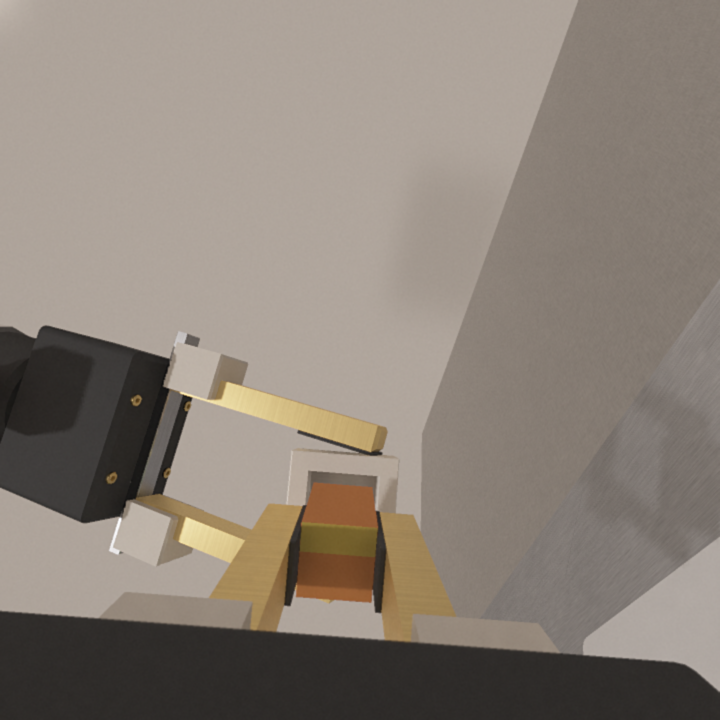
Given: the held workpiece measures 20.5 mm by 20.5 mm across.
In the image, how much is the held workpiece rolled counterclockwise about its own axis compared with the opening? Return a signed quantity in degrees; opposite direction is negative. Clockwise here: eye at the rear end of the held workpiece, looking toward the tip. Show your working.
Across its tip, its midline runs from (311,511) to (369,516)
Matched to the opening, that would run from (311,511) to (369,516)
So it's rolled about 0°
So: 0
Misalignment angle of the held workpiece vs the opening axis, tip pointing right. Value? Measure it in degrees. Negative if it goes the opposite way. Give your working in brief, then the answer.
Tip at (340,513)
30 mm back along its center line: (337,547)
If it were straight, that would be at (339,531)
The difference has a component of 1.1 px left
At about 3.46 px/mm, that's 1.1 / 3.46 = 0.3 mm
Its rear end leans asin(0.3 / 30) = 1° that way, so its tip points right
So: +1
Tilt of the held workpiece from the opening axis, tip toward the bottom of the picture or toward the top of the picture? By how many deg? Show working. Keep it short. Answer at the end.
Tip at (340,513)
30 mm back along its center line: (337,547)
If it were straight, that would be at (339,531)
The difference has a component of 16.5 px toward the bottom of the picture
At about 3.59 px/mm, that's 16.5 / 3.59 = 4.6 mm
Its rear end leans asin(4.6 / 30) = 9° that way, so its tip points toward the top of the picture
So: Up, 9 deg
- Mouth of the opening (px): (341,510)
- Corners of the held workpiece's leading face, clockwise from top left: (313,482), (372,487), (367,545), (308,540)
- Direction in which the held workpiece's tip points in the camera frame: [-0.01, -0.02, 1.00]
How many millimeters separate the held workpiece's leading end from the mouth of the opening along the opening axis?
Unclear from nearly end-on: about 7 to 28 mm. A side view would settle it.
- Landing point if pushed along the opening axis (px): (341,508)
